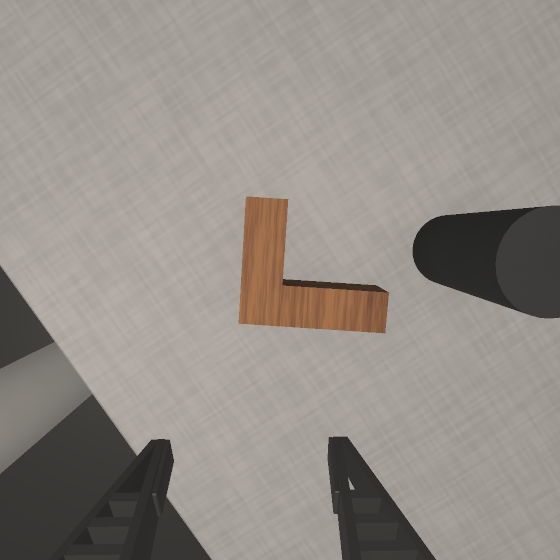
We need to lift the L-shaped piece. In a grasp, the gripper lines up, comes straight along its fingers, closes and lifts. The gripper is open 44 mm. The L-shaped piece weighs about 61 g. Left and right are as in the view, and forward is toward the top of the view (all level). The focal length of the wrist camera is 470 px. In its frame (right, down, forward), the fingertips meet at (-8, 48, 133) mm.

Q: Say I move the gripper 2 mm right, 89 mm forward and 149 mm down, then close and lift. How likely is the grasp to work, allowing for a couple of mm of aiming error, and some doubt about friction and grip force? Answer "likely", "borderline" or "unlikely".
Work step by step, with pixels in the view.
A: Open fingertips: (231, 182) and (308, 181)
Their height above the table: 16 mm
Way in: clear.
The fingers overlap it by 22 mm from their tips.
Width at the pads: 22 mm
Once gripped, the pads press on it about 20° from head-on.
Weight: about 61 g
Center of mass: (294, 280)
The pads can hold that.
Answer: likely
